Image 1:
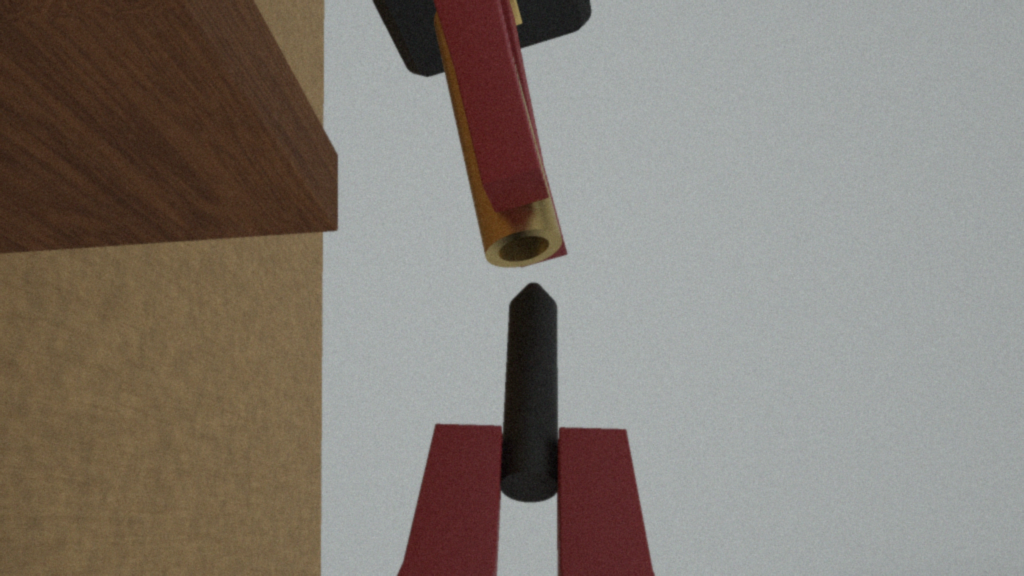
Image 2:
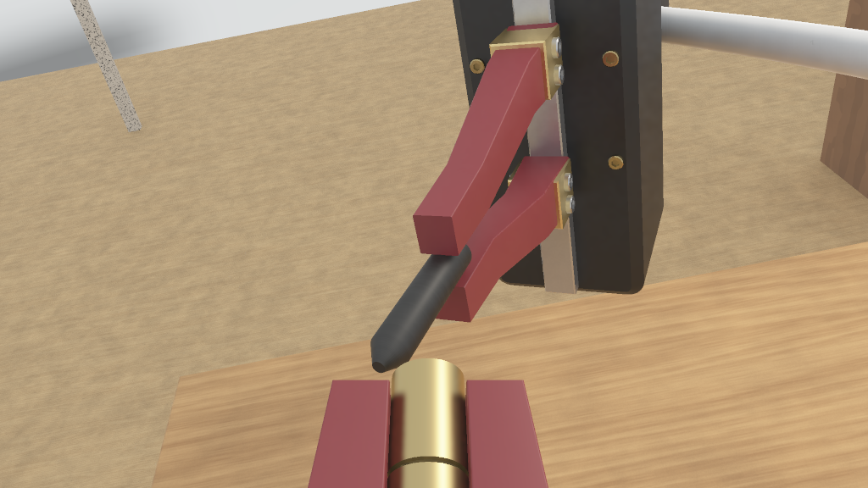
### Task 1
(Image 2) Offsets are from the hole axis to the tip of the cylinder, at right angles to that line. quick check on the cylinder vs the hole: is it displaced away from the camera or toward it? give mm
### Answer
away from the camera, 1.1 mm
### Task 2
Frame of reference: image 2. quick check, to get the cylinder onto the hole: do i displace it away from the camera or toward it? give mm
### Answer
toward the camera, 1.1 mm
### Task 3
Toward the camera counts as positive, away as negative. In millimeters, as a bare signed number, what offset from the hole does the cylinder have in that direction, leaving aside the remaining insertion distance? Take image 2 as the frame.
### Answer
-1.1
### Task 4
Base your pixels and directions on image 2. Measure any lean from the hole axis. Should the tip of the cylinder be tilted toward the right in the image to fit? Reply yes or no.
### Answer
yes
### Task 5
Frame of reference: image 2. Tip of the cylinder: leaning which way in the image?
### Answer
Left
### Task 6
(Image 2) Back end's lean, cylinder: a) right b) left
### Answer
a
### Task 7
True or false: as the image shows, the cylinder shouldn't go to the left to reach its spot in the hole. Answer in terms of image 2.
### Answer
True
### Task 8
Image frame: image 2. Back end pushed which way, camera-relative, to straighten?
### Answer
Toward the camera.
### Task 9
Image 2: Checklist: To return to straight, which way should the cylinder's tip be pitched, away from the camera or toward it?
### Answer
The tip should be pitched 9° away from the camera.
